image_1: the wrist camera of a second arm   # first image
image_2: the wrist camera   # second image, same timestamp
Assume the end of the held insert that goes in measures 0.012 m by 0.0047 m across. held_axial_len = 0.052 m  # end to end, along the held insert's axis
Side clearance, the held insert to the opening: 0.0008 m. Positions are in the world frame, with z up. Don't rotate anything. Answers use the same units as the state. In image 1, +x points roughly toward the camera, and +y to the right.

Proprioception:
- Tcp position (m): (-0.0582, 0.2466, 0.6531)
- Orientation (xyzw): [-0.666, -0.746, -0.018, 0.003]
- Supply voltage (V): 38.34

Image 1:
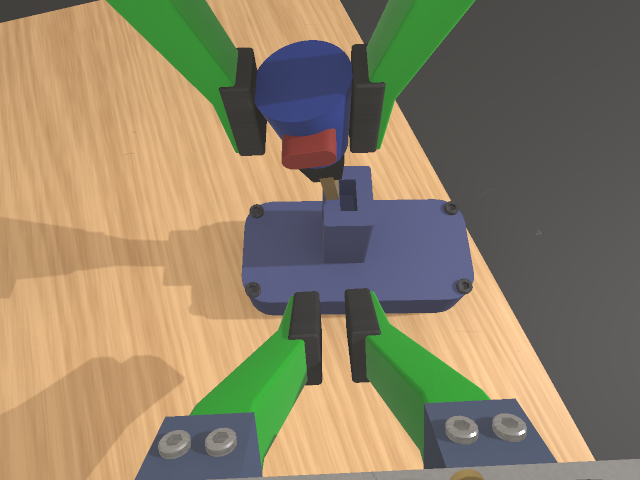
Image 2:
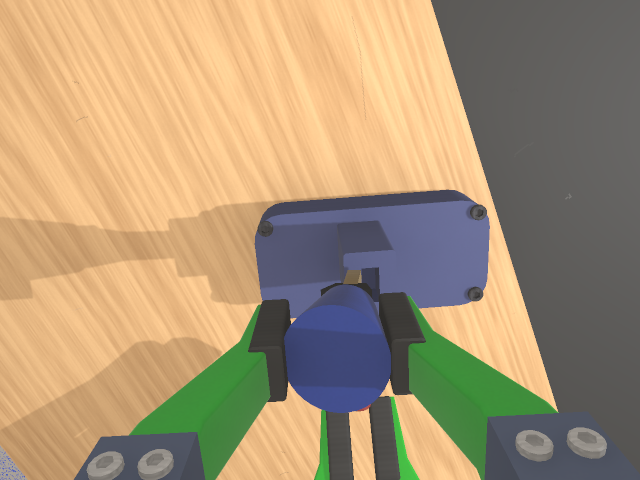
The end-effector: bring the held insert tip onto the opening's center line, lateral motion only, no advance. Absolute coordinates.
(-0.0571, 0.2526, 0.6531)

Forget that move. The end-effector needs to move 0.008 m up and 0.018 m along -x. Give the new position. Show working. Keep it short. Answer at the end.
Now at (-0.0582, 0.2466, 0.6531)
Move by (-0.0180, 0.0000, 0.0080)
x: -0.0582 - 0.0180 = -0.0762
y: 0.2466 + 0.0000 = 0.2466
z: 0.6531 + 0.0080 = 0.6611
Answer: (-0.0762, 0.2466, 0.6611)
